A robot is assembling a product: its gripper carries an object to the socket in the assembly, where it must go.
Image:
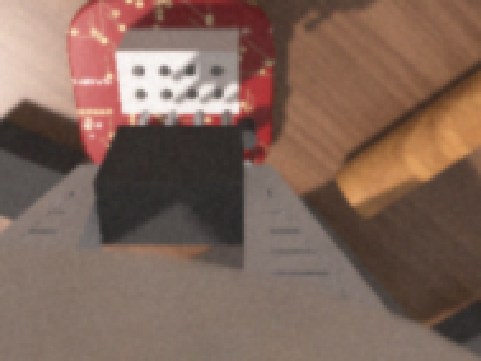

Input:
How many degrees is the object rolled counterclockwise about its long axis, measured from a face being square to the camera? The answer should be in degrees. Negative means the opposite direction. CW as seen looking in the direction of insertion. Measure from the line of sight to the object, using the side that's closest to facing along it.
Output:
12
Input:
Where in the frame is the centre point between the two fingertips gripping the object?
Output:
(177, 185)
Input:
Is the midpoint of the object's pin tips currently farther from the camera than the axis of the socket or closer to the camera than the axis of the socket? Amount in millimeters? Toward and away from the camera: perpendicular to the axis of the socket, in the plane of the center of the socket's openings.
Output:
farther, 5 mm
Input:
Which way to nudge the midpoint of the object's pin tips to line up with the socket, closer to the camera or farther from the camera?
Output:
closer
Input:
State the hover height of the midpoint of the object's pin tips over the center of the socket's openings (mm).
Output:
8 mm
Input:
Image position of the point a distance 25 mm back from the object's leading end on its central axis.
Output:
(173, 198)
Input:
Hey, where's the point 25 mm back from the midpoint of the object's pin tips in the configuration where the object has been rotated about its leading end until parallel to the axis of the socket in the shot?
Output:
(173, 208)
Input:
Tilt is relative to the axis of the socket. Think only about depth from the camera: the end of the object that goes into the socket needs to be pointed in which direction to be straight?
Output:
Toward the camera
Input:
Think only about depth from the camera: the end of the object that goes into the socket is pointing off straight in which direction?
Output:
Away from the camera
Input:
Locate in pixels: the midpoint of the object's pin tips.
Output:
(187, 126)
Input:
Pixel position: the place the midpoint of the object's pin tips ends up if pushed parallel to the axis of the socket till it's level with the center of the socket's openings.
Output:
(190, 106)
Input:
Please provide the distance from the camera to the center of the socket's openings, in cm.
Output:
11.7 cm
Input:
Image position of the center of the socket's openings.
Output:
(178, 83)
